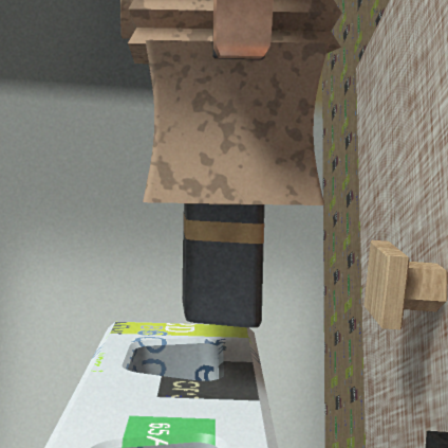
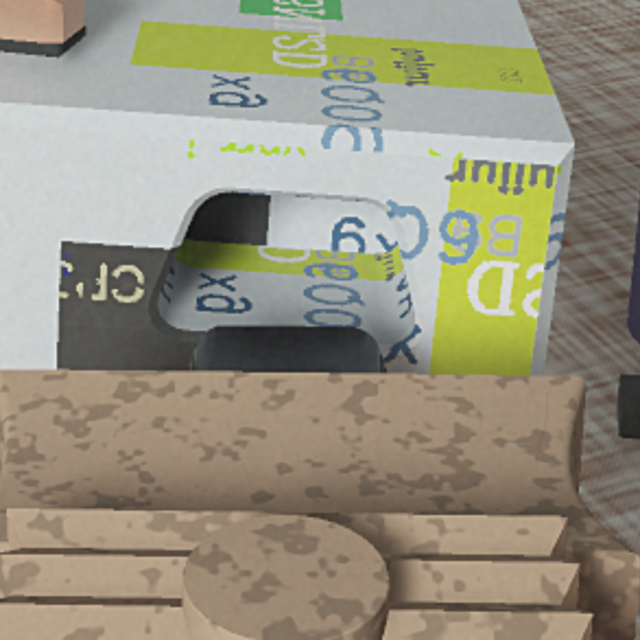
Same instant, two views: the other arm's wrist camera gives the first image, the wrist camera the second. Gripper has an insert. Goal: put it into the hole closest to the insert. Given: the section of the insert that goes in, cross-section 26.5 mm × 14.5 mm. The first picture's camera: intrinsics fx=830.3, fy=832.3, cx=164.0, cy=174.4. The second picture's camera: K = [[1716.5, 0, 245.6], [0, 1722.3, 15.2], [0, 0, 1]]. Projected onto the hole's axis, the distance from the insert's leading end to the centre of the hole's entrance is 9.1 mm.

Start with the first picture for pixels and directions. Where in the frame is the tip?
(218, 312)
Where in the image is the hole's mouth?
(174, 356)
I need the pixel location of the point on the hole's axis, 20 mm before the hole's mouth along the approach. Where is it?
(176, 257)
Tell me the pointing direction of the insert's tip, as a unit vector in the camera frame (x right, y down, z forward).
[-0.02, 1.00, 0.05]
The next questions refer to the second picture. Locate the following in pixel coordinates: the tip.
(287, 381)
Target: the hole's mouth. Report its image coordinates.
(290, 272)
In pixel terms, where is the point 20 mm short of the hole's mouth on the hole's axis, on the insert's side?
(289, 361)
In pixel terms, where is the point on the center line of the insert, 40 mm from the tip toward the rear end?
(285, 617)
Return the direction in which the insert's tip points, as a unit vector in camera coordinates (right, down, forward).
[0.03, -0.31, 0.95]
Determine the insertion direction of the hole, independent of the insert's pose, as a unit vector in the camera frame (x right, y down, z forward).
[0.03, -0.31, 0.95]
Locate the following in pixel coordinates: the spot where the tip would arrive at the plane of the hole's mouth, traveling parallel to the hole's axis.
(287, 341)
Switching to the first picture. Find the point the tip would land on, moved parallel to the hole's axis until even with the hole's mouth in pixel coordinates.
(217, 357)
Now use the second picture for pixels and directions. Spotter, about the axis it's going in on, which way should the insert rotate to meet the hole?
Clockwise
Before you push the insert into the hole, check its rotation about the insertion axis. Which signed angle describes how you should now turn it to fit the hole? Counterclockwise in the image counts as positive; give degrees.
-4°
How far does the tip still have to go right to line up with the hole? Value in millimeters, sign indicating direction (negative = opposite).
0
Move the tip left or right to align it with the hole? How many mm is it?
0 mm
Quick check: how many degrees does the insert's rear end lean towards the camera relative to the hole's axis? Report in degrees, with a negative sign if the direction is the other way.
0
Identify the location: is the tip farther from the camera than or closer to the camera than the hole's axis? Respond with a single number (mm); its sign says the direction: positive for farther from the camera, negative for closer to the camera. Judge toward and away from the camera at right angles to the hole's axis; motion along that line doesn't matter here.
+9
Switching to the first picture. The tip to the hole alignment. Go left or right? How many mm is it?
left, 9 mm
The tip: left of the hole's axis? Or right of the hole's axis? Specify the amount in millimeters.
right, 9 mm
